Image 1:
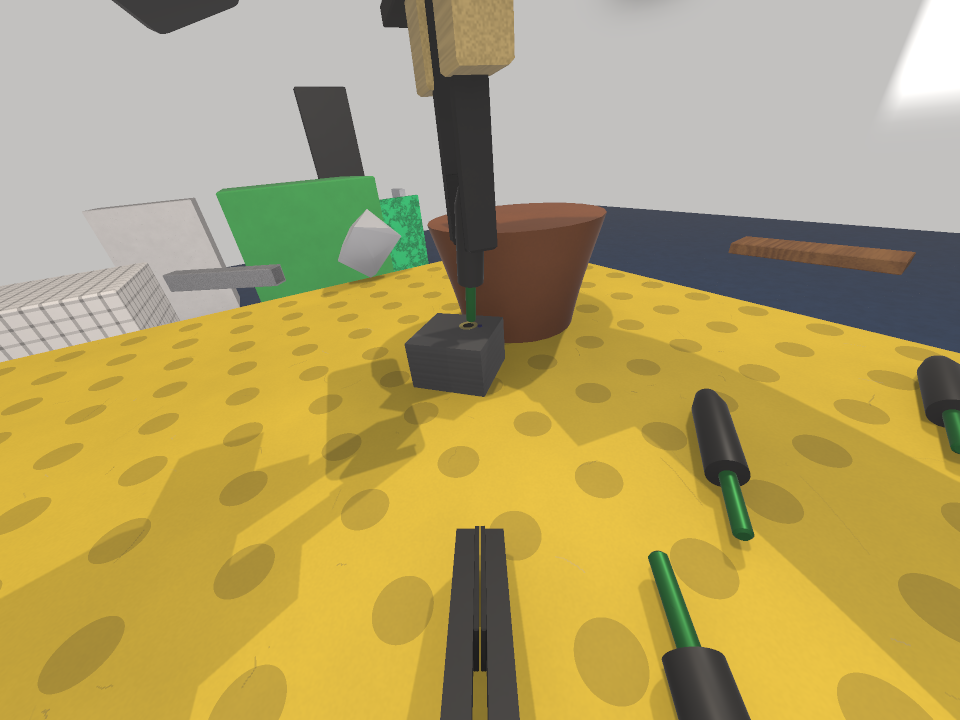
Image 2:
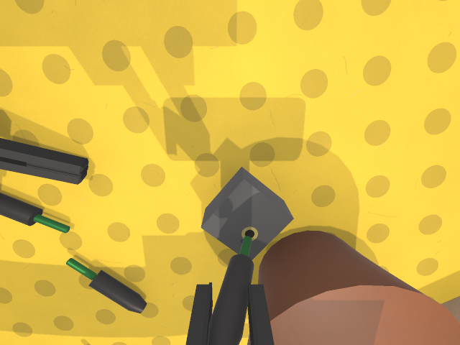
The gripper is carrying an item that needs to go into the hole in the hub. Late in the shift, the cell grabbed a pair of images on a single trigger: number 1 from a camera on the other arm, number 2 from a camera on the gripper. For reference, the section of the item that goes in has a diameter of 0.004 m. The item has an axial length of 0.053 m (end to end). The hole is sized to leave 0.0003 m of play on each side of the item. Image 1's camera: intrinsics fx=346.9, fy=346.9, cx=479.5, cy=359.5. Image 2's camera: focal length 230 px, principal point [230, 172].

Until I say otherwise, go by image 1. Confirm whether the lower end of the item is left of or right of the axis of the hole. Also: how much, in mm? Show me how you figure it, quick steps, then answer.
Tip at [471, 320], hole at [468, 325]
Gap along the axis ≈ 2.5 mm
Pushed straight in, it lands at [471, 325]
Its miss has a component of 3.2 px right
Scale that way ≈ 2.4 px/mm
Offset = 3.2 / 2.4 = 1.3 mm
=> 1.3 mm right
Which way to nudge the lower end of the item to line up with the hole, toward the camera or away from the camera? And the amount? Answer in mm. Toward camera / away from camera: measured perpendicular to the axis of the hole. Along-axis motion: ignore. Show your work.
Image 1: tip at [471, 320], hole at [468, 325]
Image 2: tip at [247, 238], hole at [249, 234]
Let g be the gap along the axis, d the offset away from image 1's camera, and s the offset to the right in image 1
s ≈ 1.3 mm
In image 1 it looks 2.0 mm out along the axis: 0.91 g + 0.41 d = 2.0
In image 2 it looks -1.2 mm across the axis (right is positive): 0.9 d - 0.43 s = -1.2
Solving: g = 2.5 mm, d = -0.7 mm
=> 0.7 mm away
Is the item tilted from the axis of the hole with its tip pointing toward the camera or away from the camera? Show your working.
If it were straight, the item would be seen about 66° from end-on
It's seen about 55° from end-on
Its rear end leans 66 - 55 = 11° toward the camera, so its tip points away from the camera
=> Away
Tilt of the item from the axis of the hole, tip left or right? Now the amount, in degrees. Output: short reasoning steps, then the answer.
Tip at [471, 320]
20 mm back along its center line: [470, 276]
If it were straight, that would be at [466, 272]
The difference has a component of 3.8 px right
At about 2.64 px/mm, that's 3.8 / 2.64 = 1.4 mm
Its rear end leans asin(1.4 / 20) = 4° that way, so its tip points left
=> 4° left
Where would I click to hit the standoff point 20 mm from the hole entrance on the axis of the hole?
[463, 278]
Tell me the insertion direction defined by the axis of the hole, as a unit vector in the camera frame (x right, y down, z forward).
[0.08, 0.86, 0.51]
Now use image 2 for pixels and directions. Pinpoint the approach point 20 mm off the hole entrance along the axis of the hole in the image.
[253, 261]
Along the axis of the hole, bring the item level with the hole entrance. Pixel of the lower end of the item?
[247, 236]
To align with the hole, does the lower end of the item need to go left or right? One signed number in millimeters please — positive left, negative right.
-1.2
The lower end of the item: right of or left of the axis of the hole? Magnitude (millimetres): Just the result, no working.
1.2 mm left
